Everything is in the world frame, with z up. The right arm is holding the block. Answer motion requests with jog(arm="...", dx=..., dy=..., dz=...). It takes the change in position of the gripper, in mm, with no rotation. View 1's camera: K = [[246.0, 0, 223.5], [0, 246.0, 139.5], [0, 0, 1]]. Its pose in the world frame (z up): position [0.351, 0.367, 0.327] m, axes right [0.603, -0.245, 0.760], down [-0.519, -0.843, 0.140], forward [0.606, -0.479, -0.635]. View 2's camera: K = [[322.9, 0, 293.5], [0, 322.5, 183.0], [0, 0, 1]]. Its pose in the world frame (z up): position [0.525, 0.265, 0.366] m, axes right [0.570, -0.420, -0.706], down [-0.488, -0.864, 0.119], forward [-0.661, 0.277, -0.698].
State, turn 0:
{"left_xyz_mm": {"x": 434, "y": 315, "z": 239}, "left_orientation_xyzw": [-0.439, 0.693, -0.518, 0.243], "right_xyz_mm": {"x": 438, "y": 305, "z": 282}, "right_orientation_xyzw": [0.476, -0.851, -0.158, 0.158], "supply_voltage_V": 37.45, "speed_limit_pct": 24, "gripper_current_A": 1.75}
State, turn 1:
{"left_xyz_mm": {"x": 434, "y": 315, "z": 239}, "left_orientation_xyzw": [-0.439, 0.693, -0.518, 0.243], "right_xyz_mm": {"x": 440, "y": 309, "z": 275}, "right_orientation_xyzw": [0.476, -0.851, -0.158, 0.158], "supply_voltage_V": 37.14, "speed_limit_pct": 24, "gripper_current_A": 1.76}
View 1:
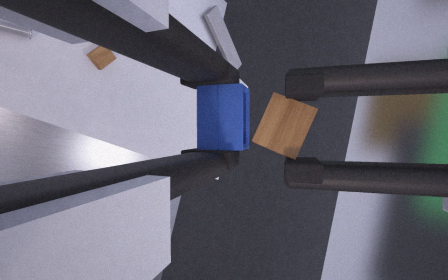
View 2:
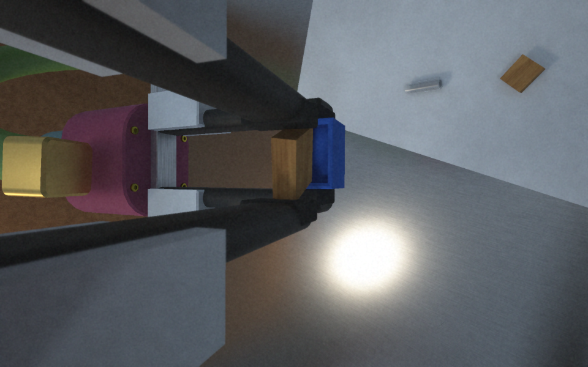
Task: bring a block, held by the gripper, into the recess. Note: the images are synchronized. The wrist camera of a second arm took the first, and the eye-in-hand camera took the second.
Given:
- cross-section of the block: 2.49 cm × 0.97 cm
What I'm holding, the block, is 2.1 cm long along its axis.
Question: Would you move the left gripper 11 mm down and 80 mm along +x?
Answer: jog(arm="left", dx=80, dy=0, dz=-11)
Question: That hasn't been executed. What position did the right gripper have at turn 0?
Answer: {"x": 438, "y": 305, "z": 282}
